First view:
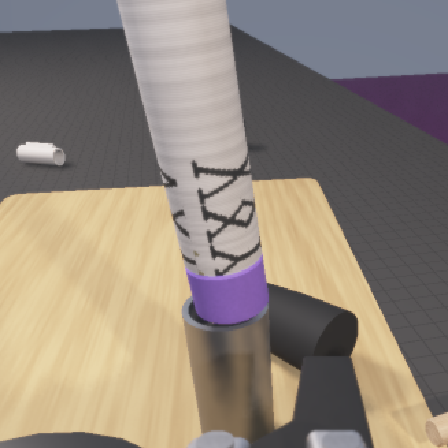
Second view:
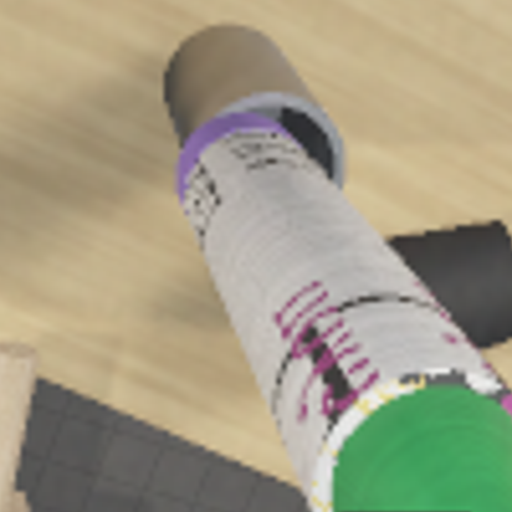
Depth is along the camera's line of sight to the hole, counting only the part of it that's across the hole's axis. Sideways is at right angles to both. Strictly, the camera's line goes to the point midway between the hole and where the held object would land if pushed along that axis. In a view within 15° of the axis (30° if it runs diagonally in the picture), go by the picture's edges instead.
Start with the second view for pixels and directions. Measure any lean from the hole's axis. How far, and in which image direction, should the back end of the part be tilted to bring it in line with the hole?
2° to the left
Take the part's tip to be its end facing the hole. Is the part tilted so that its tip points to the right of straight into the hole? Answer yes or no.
no
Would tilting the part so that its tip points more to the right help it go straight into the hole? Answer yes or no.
yes
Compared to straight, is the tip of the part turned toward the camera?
No
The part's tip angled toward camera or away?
away
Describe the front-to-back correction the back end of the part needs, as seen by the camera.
Leaning away from the camera
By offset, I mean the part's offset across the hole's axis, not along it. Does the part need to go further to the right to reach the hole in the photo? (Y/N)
Y
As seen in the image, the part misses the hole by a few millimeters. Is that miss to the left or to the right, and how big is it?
To the left, 4.3 mm
